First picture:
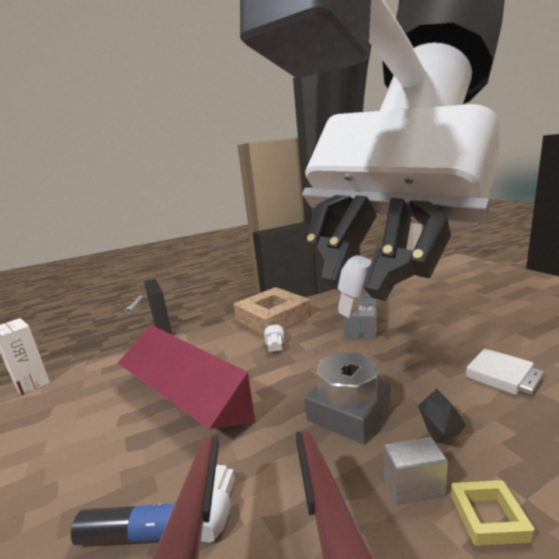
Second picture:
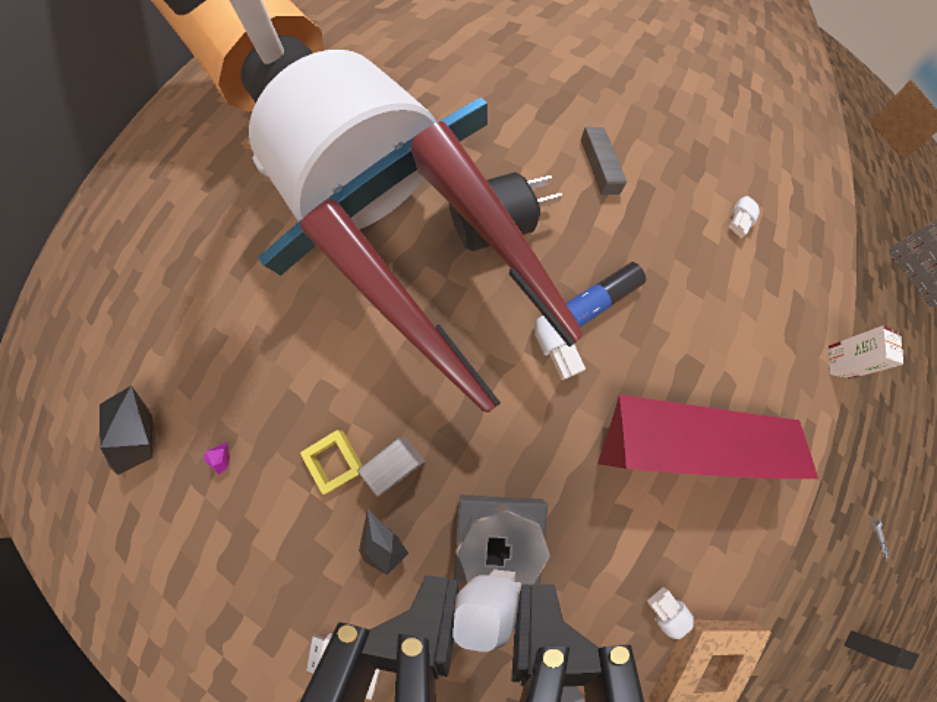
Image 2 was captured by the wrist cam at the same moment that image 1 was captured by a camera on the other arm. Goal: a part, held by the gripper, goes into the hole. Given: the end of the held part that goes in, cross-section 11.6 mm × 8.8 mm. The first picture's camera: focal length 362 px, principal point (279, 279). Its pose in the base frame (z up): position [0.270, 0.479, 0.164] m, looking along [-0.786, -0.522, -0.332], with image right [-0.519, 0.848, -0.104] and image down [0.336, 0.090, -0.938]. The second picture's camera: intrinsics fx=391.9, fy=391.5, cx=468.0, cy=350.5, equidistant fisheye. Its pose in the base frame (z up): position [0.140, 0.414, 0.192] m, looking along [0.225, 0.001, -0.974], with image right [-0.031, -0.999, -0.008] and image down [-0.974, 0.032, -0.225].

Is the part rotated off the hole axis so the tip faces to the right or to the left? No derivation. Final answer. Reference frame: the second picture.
right

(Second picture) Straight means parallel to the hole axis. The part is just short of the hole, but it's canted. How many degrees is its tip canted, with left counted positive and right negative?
-15°

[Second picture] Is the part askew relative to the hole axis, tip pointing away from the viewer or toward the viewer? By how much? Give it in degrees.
6° away

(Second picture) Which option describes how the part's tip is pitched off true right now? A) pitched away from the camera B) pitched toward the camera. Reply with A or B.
A

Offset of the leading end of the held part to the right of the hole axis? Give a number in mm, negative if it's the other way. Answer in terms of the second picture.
-0.2

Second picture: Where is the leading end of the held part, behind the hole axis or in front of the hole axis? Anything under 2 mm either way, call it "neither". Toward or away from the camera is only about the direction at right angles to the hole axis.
neither
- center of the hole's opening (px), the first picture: (350, 370)
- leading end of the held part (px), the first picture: (348, 311)
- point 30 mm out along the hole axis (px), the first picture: (348, 325)
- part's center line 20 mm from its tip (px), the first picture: (355, 281)
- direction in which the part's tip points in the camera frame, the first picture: [-0.10, 0.86, 0.50]
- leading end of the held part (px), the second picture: (503, 587)
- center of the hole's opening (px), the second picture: (495, 551)
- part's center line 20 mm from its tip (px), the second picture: (488, 610)
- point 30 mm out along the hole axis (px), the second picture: (501, 576)
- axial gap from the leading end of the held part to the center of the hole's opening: 38.8 mm
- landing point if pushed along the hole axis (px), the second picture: (495, 553)
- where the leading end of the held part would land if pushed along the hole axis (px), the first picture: (351, 369)
